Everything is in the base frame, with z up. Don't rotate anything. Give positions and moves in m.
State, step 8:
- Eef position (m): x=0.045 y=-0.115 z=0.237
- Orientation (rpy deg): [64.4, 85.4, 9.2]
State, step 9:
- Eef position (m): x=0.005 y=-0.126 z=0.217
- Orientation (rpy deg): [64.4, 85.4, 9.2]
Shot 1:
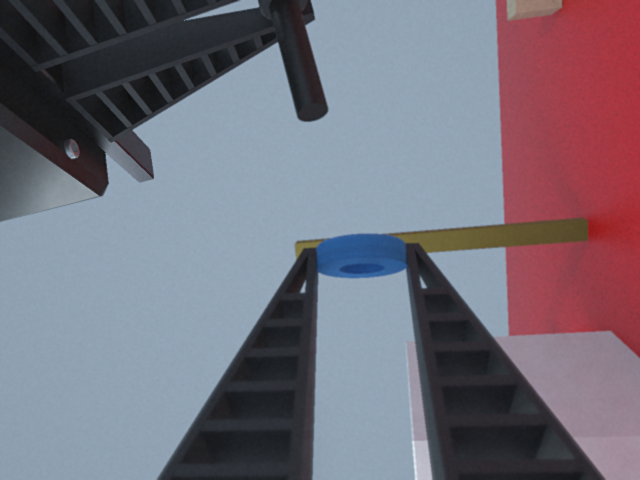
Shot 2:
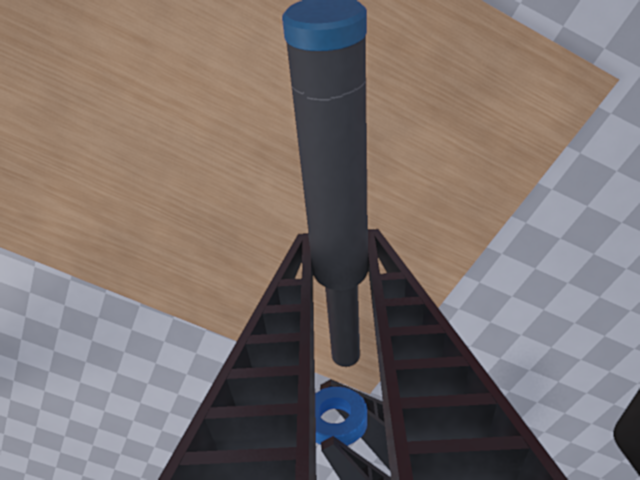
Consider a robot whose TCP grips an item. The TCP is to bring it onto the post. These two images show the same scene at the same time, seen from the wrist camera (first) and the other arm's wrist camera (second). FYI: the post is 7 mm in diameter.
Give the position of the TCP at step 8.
x=0.045 y=-0.115 z=0.237
